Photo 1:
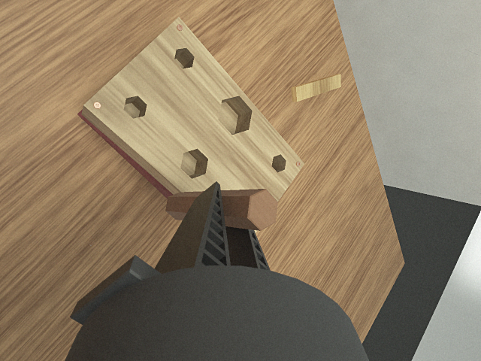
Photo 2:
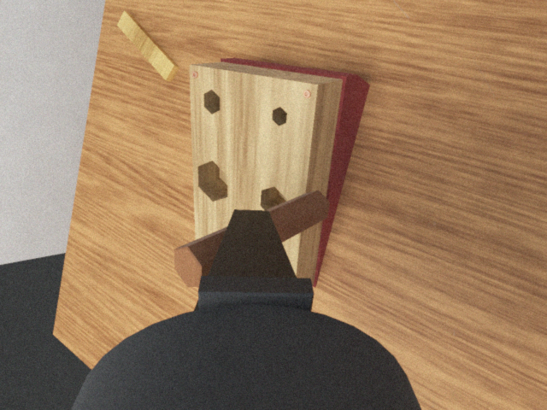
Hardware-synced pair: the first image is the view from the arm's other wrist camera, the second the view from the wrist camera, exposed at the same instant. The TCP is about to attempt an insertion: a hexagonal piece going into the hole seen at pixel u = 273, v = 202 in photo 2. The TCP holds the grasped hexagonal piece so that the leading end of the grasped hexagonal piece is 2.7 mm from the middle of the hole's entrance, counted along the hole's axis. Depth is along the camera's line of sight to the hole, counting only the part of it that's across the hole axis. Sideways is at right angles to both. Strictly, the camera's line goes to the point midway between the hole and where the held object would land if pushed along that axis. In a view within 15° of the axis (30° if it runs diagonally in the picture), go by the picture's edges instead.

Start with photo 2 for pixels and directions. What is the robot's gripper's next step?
Swing the hexagonal piece's rear end 7 degrees toward the bottom of the picture and 3 degrees to the near side, pivoting on its leading end. Shift the hexagonal piece 16.7 mm toward the top of the picture and 28.7 mm to the far side. Then push it straight in.
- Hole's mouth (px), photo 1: (194, 163)
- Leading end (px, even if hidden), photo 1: (177, 205)
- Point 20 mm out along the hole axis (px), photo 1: (205, 162)
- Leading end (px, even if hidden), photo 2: (316, 205)
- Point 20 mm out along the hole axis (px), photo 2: (255, 213)
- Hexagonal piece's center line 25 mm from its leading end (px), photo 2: (291, 217)
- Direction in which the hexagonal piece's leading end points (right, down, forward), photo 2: [0.63, -0.26, 0.73]
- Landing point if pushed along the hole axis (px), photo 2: (318, 203)
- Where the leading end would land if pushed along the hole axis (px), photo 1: (176, 205)
